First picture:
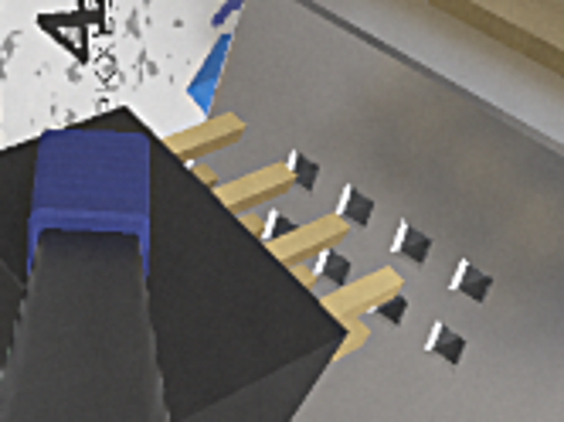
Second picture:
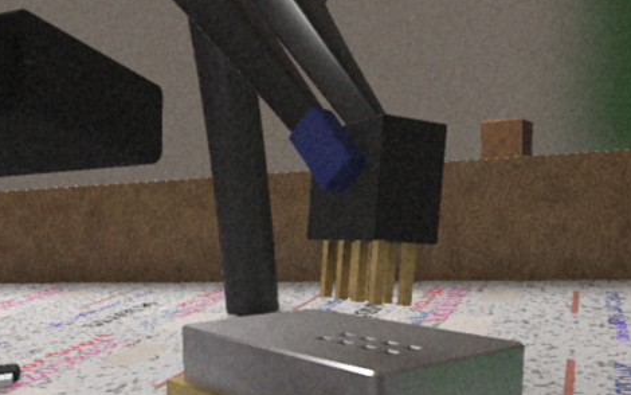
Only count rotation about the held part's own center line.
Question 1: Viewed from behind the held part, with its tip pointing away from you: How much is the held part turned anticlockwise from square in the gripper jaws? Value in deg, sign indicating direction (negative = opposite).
-24
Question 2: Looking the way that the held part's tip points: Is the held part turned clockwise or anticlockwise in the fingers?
clockwise
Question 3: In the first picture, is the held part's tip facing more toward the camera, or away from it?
away
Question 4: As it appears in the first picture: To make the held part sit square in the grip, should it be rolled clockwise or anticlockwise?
anticlockwise
